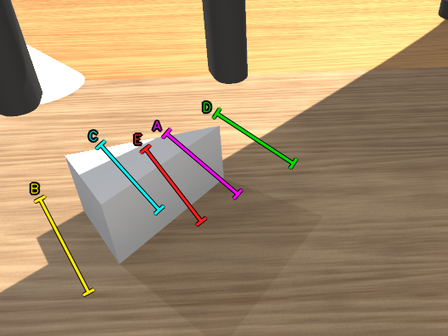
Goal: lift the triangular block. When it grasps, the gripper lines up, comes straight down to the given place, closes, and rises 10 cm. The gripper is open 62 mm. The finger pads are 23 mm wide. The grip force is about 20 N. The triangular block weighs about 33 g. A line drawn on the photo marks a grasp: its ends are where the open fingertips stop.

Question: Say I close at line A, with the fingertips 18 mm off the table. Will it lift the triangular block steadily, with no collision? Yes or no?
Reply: Yes
